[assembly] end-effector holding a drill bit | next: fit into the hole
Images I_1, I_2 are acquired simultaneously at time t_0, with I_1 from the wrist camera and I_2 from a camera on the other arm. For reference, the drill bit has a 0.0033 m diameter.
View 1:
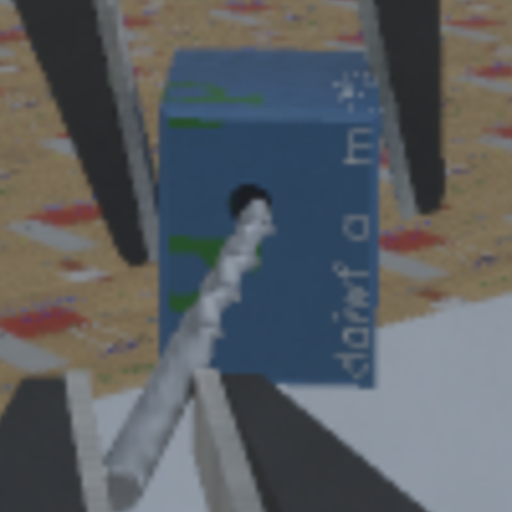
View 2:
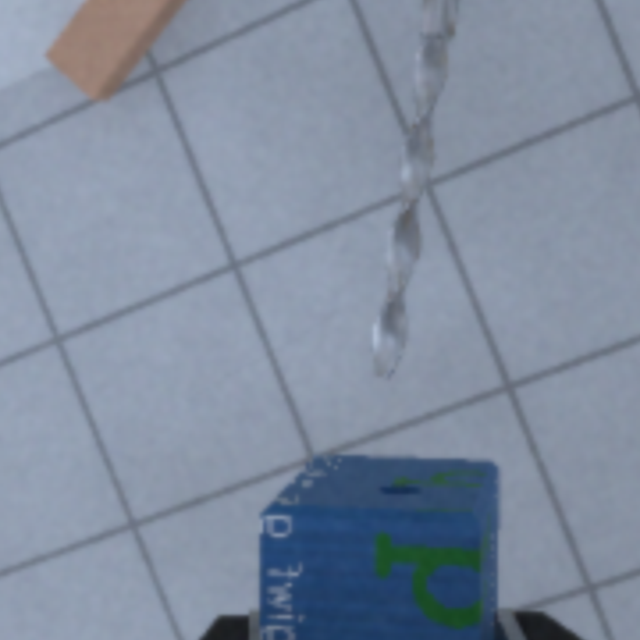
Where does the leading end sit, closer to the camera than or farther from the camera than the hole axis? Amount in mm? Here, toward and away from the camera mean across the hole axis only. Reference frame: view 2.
2 mm closer
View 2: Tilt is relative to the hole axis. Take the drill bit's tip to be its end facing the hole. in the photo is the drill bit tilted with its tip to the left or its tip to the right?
left
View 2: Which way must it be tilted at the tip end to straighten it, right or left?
right
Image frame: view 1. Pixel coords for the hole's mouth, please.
(249, 205)
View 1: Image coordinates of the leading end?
(262, 216)
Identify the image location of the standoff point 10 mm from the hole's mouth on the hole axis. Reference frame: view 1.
(246, 237)
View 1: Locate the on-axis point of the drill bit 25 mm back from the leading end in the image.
(208, 316)
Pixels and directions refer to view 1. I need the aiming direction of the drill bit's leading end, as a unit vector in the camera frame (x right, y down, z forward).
[0.27, -0.20, 0.94]
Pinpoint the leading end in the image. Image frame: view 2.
(383, 375)
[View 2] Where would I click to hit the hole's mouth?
(399, 490)
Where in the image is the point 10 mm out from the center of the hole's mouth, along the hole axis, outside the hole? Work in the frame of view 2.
(400, 387)
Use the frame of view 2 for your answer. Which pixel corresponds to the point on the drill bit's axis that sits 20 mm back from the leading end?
(416, 163)
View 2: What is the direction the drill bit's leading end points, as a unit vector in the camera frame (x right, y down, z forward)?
[-0.14, 0.98, 0.13]
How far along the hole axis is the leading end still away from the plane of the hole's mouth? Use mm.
11 mm
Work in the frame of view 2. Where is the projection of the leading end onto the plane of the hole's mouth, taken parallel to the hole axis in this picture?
(382, 495)
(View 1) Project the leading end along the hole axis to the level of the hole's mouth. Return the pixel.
(264, 180)
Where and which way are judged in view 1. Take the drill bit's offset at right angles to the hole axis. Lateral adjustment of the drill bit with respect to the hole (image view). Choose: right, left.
Left
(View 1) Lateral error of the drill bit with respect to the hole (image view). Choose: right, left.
Right
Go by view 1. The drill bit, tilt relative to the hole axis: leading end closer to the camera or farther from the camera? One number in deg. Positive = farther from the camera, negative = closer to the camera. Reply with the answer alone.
-2
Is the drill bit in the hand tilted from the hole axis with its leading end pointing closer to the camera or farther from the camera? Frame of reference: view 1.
Closer
